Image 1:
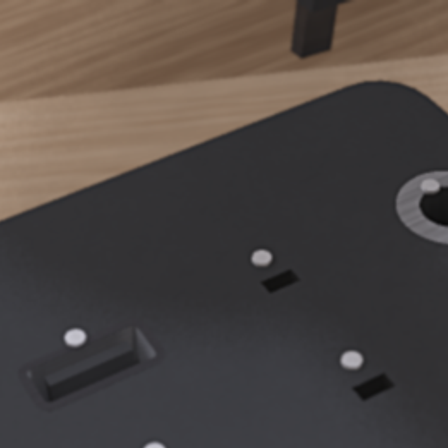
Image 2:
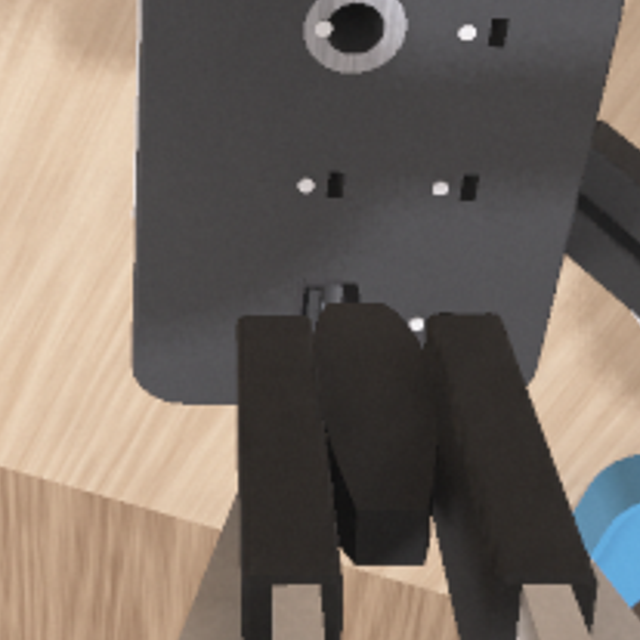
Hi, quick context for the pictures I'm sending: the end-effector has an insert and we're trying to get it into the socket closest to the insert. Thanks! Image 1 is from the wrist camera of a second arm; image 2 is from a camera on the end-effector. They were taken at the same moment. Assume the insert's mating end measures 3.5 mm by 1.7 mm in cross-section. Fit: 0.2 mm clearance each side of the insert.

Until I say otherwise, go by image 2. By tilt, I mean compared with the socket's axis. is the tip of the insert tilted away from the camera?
yes

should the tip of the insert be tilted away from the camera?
no

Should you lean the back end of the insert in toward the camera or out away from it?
away

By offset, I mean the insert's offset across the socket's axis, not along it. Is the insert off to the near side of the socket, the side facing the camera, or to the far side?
near

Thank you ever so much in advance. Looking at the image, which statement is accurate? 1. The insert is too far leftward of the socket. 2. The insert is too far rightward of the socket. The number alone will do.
1
